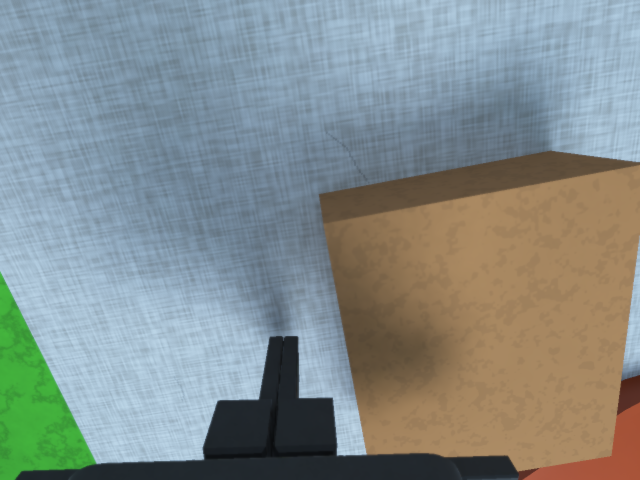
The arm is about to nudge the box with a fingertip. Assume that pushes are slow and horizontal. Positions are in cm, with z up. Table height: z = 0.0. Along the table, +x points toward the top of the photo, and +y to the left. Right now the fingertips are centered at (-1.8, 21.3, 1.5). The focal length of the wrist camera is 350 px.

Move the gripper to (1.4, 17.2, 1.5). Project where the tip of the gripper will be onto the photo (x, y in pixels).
(391, 284)

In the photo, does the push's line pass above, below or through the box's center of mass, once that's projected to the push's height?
Above it

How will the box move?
It slides, and turns clockwise by about 15° (seen from above).
